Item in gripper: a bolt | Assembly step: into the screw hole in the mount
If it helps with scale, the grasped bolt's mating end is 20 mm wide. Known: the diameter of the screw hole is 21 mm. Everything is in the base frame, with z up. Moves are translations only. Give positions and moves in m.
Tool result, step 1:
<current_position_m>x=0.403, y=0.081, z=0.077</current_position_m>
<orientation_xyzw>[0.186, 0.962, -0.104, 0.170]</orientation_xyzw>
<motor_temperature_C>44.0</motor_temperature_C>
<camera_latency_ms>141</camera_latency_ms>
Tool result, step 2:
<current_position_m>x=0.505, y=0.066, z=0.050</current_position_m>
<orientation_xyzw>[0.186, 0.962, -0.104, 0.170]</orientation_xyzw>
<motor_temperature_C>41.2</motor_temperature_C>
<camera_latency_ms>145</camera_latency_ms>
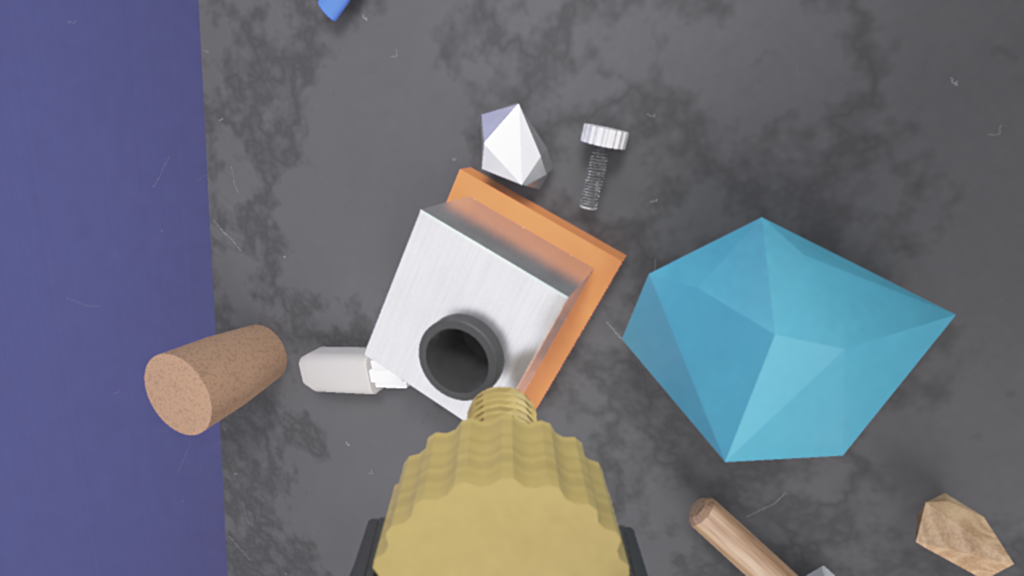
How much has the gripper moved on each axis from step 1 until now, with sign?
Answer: x=0.102, y=-0.015, z=-0.027
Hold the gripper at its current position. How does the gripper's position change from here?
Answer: x=0.000, y=0.000, z=0.000
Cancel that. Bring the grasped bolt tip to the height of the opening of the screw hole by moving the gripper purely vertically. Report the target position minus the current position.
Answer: x=0.000, y=0.000, z=-0.007
